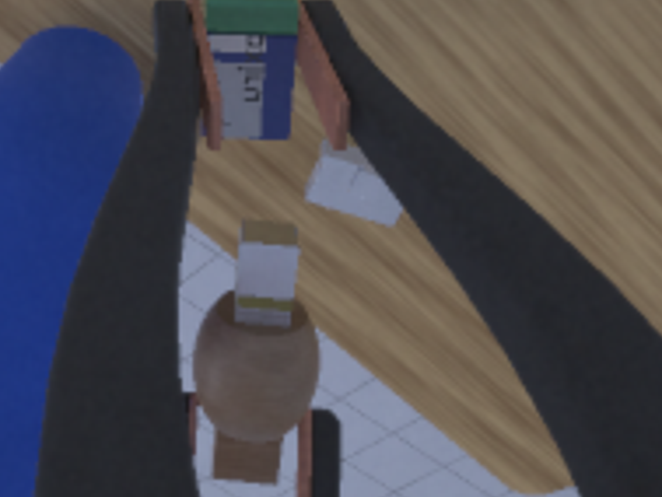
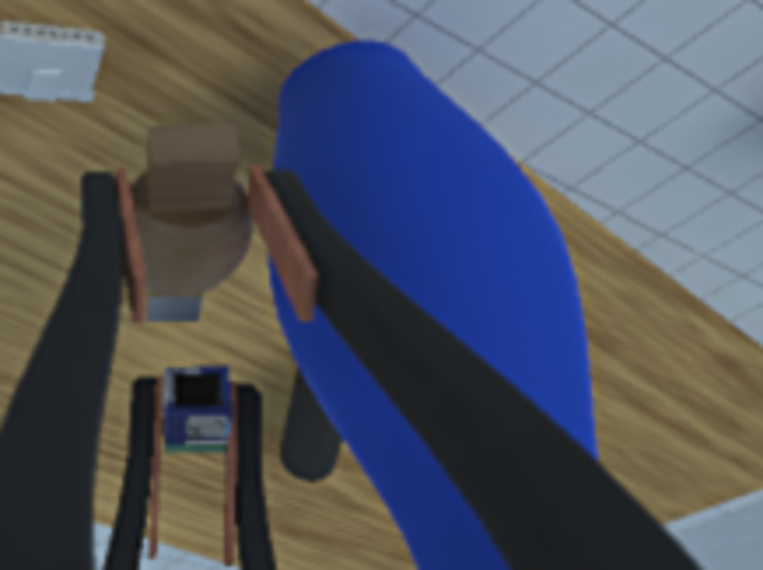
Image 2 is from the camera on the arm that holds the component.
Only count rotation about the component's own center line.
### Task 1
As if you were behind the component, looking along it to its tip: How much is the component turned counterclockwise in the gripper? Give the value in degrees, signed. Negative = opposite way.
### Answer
0
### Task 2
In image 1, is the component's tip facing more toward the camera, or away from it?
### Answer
toward
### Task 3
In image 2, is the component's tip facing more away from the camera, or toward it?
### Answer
away
